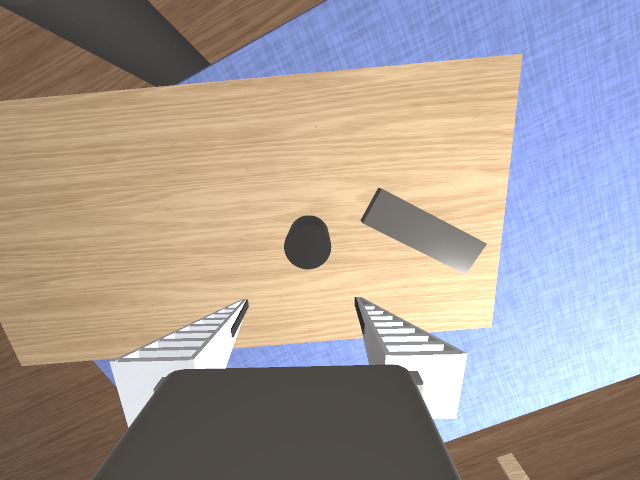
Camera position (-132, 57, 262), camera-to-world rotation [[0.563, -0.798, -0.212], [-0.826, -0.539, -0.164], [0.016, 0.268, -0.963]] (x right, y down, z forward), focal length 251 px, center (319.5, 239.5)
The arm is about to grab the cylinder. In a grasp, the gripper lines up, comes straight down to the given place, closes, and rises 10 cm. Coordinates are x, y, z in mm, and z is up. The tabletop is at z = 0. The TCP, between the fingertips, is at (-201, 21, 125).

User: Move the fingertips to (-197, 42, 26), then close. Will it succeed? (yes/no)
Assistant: no
